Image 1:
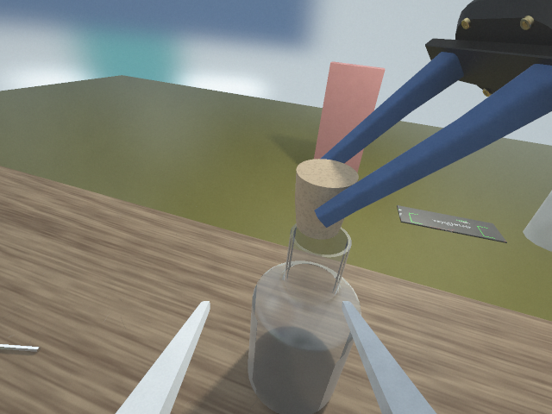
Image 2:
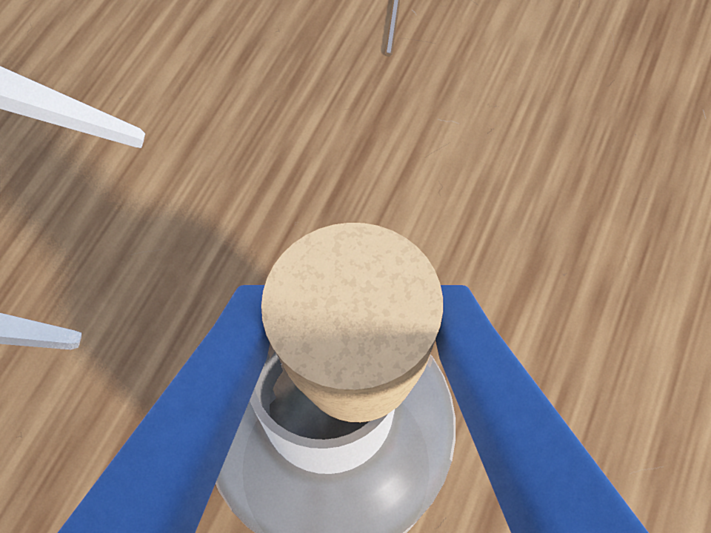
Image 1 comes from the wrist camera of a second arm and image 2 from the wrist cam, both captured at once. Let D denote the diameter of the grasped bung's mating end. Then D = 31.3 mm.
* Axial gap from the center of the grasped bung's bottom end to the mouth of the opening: 2.3 mm
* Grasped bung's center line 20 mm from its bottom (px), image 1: (322, 197)

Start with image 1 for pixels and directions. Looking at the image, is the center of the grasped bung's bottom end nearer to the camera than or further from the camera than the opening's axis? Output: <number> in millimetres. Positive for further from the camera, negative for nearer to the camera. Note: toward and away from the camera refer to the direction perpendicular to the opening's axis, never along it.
7.4

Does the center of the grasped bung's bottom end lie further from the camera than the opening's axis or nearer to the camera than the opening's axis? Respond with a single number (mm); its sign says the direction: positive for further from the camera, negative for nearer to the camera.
7.4
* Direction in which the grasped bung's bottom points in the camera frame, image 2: [0.04, 0.44, 0.90]
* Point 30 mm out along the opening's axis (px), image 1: (330, 191)
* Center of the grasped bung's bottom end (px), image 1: (317, 225)
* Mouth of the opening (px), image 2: (323, 369)
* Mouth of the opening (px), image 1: (320, 236)
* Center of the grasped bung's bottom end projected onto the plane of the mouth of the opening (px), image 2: (357, 367)
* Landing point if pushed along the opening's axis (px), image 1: (317, 228)
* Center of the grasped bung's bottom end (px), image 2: (357, 364)
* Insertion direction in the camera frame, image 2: [0.00, 0.41, 0.91]
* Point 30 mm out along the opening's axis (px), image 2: (317, 325)

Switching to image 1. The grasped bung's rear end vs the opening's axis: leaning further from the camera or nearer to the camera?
Nearer

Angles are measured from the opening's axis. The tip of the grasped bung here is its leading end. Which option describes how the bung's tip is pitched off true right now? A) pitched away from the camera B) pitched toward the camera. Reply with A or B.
A
